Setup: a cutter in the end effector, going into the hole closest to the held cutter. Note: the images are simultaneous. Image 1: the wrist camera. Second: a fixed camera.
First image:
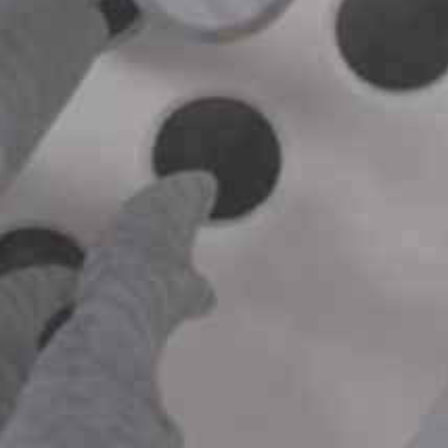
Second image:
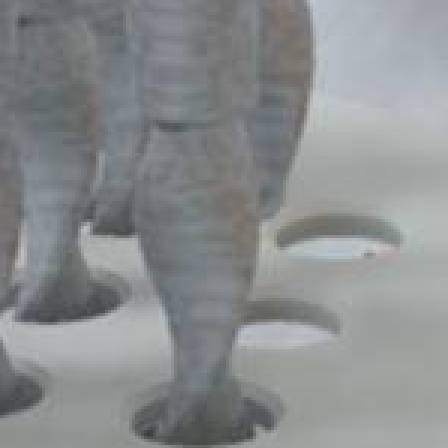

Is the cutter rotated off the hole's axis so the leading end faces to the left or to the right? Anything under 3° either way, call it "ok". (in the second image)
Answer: ok

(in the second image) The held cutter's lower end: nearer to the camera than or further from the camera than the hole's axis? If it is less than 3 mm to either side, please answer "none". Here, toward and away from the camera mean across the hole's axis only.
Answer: Nearer

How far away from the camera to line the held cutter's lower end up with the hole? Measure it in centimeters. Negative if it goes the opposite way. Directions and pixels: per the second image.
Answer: 0.36
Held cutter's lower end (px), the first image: (171, 219)
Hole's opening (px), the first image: (215, 164)
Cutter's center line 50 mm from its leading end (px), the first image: (106, 409)
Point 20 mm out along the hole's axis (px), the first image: (200, 215)
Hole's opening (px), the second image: (274, 316)
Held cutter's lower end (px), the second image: (257, 202)
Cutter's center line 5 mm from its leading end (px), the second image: (256, 157)
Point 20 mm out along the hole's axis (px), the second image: (270, 142)
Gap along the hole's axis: 1.47 cm
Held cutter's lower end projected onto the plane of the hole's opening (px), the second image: (259, 329)
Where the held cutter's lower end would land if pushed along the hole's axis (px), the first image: (184, 181)

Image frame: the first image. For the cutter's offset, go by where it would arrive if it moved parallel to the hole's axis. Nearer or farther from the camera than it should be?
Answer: farther
